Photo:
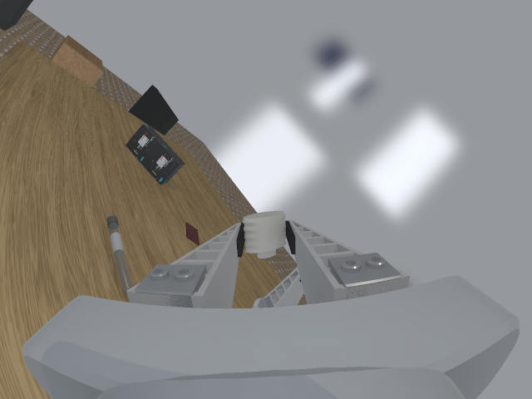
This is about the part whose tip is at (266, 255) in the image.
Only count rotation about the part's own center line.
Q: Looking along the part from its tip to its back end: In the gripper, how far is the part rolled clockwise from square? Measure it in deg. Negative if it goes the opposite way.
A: 27

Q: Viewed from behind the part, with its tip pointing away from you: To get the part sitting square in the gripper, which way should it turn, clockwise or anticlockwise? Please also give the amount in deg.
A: clockwise, 27 deg

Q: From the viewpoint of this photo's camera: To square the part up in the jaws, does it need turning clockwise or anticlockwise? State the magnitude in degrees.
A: clockwise, 27 deg
